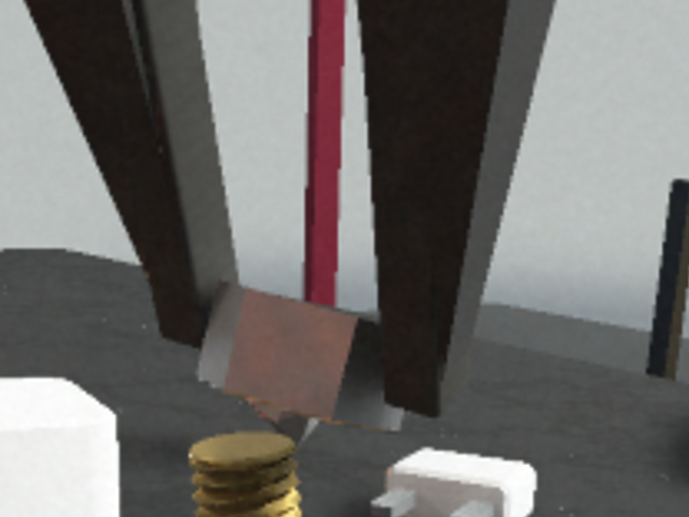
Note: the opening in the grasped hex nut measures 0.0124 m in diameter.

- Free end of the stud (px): x=241, y=445
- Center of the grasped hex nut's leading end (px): x=296, y=405
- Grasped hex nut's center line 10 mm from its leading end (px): x=319, y=309
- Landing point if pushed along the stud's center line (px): x=299, y=449
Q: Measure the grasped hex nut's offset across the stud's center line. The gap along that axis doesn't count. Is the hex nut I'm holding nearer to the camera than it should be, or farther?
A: It's nearer than it should be.
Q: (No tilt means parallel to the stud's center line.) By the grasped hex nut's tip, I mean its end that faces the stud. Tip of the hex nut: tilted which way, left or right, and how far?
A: 18° to the left
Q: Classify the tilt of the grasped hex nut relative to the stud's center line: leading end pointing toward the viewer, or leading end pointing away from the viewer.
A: Toward
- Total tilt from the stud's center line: 20 deg
